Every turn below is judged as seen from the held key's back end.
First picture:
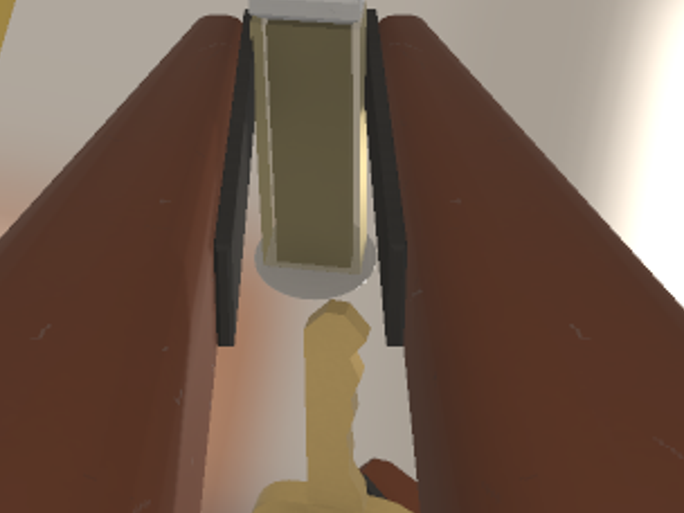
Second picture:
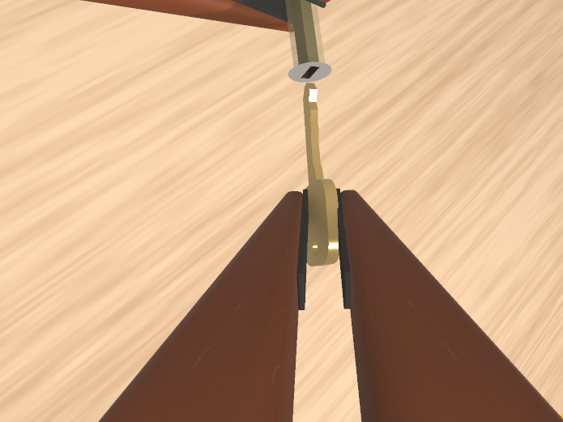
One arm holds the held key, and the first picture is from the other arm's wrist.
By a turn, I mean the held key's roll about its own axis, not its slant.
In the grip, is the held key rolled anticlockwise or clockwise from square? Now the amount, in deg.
clockwise, 19 deg
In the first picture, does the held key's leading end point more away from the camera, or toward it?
toward
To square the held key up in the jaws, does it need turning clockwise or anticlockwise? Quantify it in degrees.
anticlockwise, 19 deg
